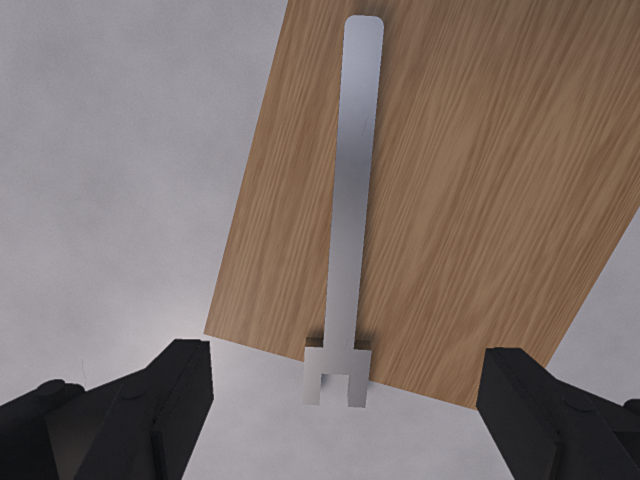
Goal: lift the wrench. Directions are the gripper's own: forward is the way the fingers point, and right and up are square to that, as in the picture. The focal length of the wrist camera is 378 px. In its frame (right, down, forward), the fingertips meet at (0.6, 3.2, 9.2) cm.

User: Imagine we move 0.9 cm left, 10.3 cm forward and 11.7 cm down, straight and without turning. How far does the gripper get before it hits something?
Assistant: All the way

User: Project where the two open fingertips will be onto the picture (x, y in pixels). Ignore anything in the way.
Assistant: (258, 428) and (367, 431)
